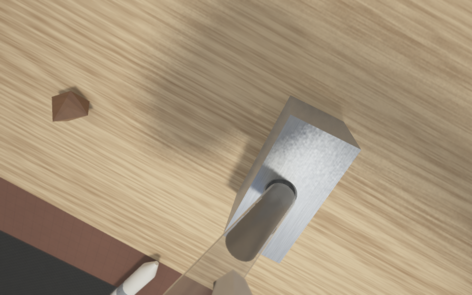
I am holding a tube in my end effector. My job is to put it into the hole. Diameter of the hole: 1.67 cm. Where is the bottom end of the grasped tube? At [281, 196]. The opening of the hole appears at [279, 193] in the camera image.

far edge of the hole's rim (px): [279, 206]
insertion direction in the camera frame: [0.18, -0.36, 0.92]
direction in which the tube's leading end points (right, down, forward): [0.46, -0.24, 0.86]
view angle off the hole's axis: 30 deg
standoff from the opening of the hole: 4 mm
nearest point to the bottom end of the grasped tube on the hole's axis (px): [279, 197]
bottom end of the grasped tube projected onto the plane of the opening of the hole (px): [281, 192]

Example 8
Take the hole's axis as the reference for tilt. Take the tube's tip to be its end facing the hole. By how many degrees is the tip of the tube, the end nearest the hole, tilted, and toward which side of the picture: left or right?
17° to the right

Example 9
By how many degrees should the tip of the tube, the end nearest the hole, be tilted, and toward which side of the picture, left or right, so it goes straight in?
17° to the left

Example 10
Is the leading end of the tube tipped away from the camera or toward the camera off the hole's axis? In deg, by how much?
away, 6 deg

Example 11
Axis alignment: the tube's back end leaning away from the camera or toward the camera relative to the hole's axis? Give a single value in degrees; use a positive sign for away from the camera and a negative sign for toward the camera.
-6
